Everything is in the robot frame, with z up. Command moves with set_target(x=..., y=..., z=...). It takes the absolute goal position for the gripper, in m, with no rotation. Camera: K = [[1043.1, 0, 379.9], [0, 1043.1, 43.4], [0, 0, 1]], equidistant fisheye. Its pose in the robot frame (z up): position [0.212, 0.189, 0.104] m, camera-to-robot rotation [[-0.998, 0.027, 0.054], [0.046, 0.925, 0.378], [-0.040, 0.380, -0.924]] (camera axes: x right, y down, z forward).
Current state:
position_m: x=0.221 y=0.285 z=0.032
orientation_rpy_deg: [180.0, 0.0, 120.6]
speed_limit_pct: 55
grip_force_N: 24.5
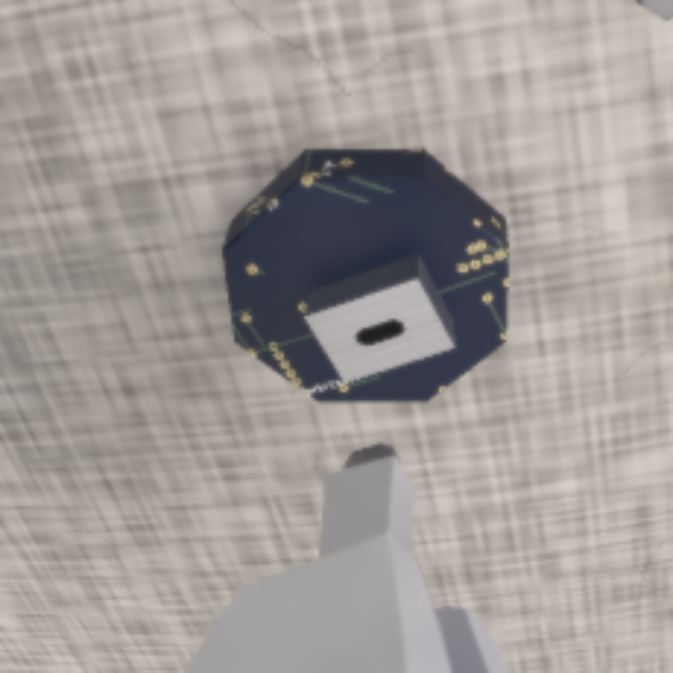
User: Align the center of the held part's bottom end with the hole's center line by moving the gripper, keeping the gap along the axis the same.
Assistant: set_target(x=0.221, y=0.285, z=0.032)
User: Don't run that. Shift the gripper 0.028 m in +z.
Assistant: set_target(x=0.221, y=0.285, z=0.060)
